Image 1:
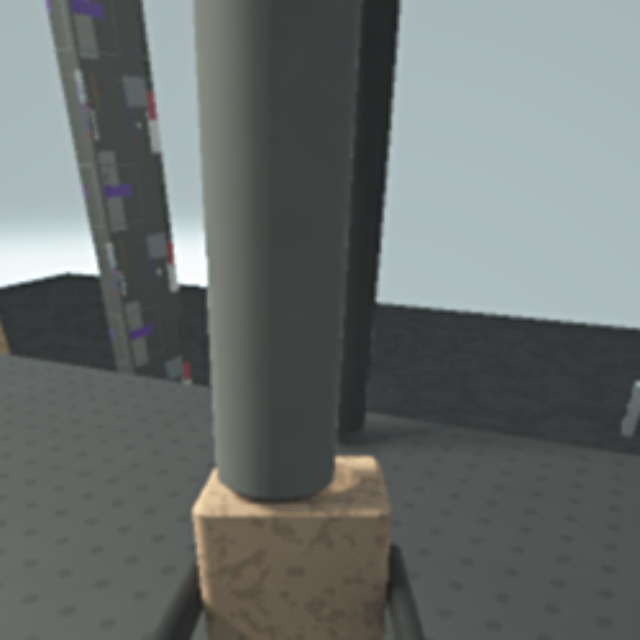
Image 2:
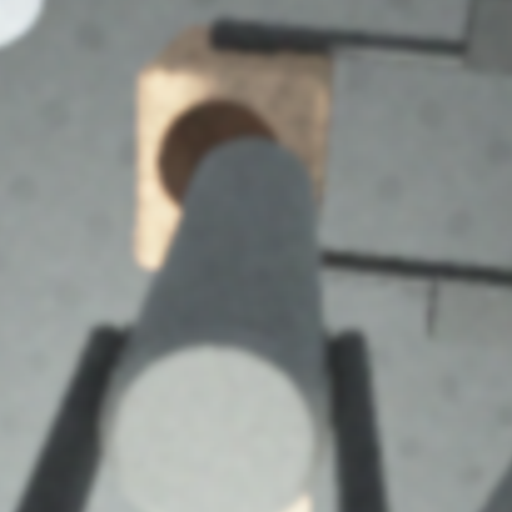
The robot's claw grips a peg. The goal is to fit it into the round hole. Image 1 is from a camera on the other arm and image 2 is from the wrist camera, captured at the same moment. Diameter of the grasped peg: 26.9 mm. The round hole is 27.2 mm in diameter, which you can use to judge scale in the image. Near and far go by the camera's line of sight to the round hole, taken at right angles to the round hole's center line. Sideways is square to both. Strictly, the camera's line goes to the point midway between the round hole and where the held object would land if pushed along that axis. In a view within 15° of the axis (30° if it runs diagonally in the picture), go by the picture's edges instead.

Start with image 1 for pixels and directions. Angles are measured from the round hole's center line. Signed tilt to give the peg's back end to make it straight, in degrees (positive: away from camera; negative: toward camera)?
+3.6°
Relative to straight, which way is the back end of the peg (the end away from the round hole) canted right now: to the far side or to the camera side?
Camera side
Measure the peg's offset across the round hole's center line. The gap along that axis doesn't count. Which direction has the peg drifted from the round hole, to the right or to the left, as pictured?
It has drifted to the left.
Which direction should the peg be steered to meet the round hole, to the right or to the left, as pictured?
It should be steered to the right.
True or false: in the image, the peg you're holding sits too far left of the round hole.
True
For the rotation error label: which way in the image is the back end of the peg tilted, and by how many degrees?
Right, 2.7°
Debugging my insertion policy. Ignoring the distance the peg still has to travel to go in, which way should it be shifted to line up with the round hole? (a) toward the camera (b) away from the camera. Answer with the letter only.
b
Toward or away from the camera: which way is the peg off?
Toward the camera
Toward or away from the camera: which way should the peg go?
Away from the camera
